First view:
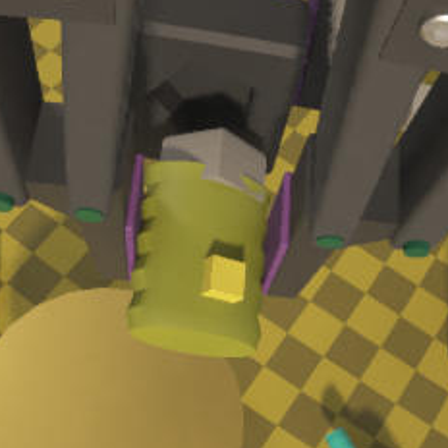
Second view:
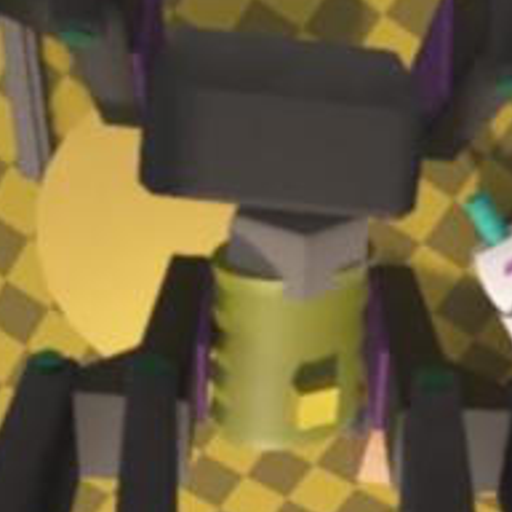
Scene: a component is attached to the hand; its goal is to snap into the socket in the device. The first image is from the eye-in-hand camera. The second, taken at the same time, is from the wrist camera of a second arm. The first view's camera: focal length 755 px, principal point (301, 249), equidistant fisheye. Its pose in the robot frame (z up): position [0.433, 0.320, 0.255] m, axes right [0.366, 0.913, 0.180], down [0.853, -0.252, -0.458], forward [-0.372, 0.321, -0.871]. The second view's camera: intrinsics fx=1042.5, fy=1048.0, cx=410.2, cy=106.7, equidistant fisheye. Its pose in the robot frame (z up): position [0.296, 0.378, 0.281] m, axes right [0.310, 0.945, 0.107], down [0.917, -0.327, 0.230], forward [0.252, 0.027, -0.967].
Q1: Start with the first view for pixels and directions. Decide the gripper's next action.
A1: Tilt the component's back end 3° left and 6° closer to the camera, pivoting on its tip. Twist it 24° counterclockwise, as seen from its back end. Shift the component 3.6 mm left and 6.5 mm closer to the camera. Then push it straight in.
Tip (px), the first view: (212, 153)
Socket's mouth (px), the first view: (204, 104)
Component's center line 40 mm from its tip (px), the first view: (194, 330)
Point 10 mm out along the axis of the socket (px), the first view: (197, 141)
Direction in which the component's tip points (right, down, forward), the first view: [0.04, -0.93, 0.38]
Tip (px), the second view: (297, 205)
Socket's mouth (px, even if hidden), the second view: (281, 168)
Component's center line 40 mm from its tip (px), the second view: (285, 406)
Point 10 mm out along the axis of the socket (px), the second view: (274, 229)
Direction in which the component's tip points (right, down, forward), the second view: [0.10, -0.94, -0.32]
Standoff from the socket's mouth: 7.9 mm
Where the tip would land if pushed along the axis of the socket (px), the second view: (302, 159)
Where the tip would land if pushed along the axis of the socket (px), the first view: (217, 124)
